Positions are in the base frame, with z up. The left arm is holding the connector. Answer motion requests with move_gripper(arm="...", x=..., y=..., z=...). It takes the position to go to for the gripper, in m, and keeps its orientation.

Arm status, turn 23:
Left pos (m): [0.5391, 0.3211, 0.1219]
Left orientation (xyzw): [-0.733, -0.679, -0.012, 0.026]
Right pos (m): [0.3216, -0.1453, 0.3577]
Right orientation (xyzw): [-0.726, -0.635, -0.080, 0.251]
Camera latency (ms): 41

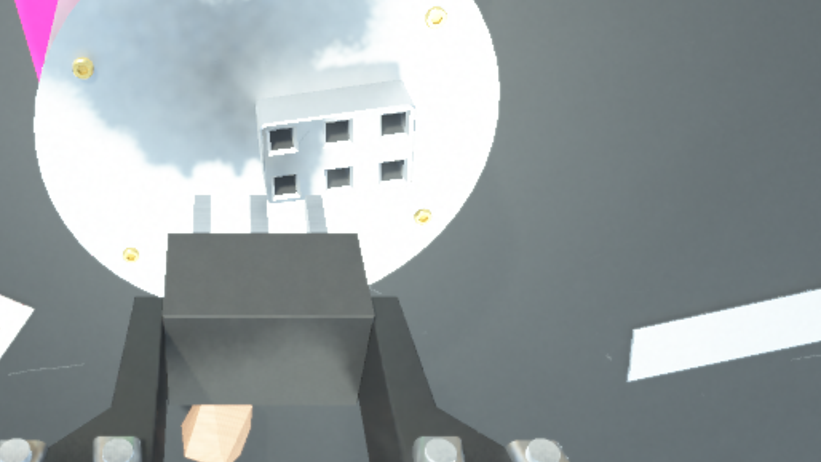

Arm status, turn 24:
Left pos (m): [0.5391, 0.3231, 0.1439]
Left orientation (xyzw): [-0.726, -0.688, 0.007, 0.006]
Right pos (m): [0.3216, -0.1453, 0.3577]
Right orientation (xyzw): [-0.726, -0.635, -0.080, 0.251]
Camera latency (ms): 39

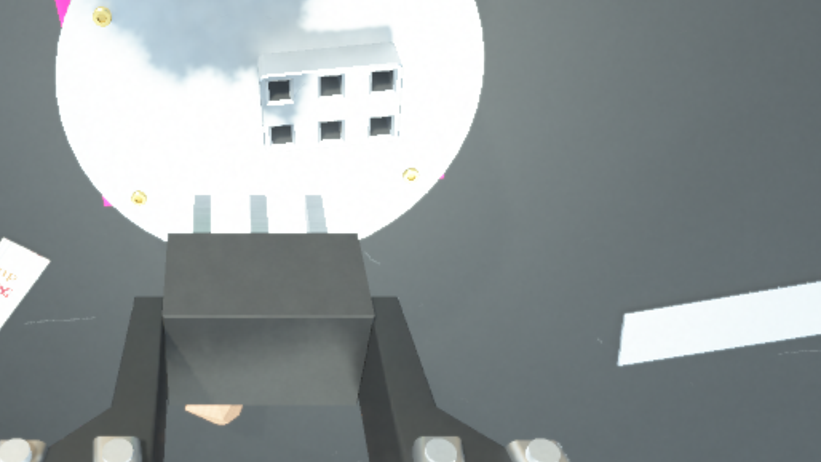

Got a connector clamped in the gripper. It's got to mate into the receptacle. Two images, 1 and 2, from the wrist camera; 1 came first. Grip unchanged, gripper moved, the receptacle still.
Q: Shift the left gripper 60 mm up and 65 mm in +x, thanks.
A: move_gripper(arm="left", x=0.6041, y=0.3231, z=0.2039)
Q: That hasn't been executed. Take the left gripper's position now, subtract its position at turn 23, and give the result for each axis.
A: [0.0000, 0.0020, 0.0220]
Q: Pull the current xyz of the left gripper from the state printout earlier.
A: [0.5391, 0.3231, 0.1439]
